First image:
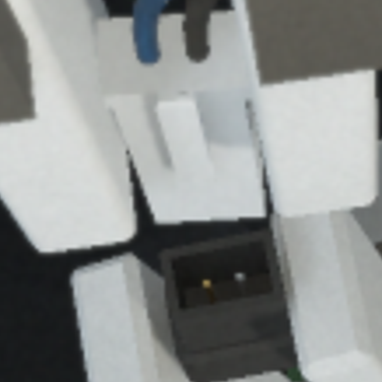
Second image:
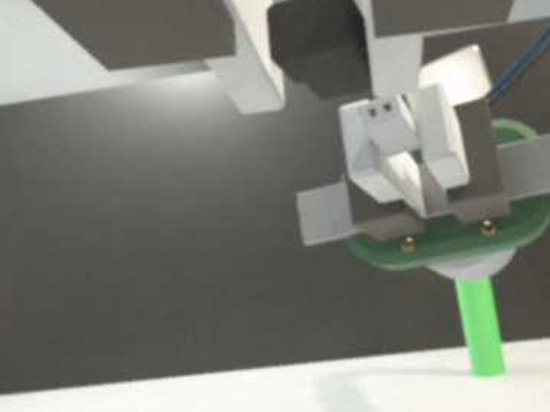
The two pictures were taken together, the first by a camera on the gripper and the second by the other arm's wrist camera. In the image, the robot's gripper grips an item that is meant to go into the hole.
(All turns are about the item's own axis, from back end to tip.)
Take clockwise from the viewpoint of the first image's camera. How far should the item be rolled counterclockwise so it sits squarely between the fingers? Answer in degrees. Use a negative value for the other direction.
+5
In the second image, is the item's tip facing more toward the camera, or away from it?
Toward
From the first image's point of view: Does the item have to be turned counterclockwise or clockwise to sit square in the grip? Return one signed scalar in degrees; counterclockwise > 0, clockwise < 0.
+5
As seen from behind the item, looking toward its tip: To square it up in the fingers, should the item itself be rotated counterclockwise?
Yes
